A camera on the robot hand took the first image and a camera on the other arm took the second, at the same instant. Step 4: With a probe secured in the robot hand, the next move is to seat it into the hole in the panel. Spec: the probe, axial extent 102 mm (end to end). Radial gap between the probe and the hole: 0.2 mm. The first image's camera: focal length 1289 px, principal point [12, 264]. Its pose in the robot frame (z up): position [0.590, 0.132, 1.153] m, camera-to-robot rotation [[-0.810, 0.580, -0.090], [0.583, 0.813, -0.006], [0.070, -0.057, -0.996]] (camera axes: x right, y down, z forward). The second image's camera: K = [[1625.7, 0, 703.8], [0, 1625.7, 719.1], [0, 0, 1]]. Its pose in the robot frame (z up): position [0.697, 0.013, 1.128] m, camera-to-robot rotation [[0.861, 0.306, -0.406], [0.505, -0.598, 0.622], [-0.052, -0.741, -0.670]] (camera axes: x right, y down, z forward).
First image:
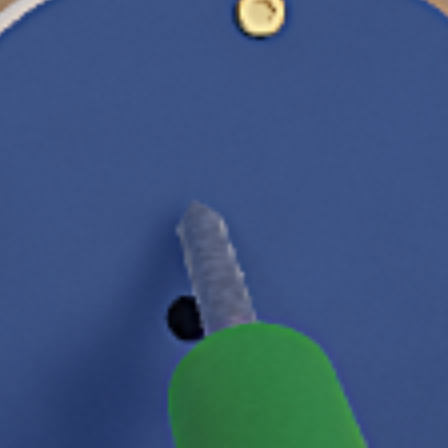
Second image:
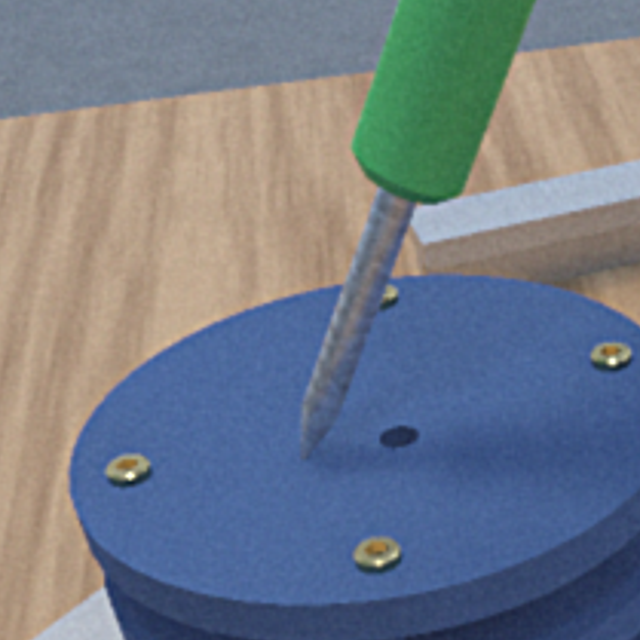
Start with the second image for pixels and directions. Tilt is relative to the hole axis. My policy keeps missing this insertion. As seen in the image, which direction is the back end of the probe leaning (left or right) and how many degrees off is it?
Right, 29 degrees

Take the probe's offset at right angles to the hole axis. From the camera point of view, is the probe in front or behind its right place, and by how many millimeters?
In front, 1 mm

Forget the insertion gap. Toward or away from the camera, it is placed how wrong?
Too much toward the camera

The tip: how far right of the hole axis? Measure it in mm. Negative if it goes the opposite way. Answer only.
-13

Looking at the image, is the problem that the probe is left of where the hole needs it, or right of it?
It's left of it.
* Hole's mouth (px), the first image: [190, 318]
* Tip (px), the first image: [193, 202]
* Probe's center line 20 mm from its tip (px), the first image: [217, 284]
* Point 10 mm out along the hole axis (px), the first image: [211, 316]
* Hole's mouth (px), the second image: [398, 436]
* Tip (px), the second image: [303, 458]
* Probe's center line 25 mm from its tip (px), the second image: [365, 286]
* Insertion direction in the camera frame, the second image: [0.05, 0.74, 0.67]
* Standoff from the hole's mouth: 0 mm
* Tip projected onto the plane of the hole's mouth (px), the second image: [303, 461]
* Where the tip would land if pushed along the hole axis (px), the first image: [192, 202]
